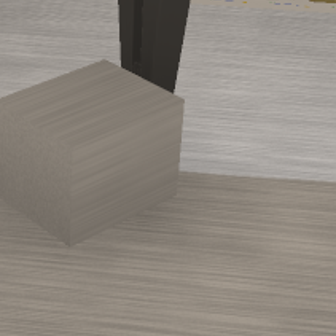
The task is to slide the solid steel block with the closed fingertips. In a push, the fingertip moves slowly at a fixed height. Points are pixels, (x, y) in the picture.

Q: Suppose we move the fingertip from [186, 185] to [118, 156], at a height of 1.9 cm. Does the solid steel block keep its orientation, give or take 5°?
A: Yes
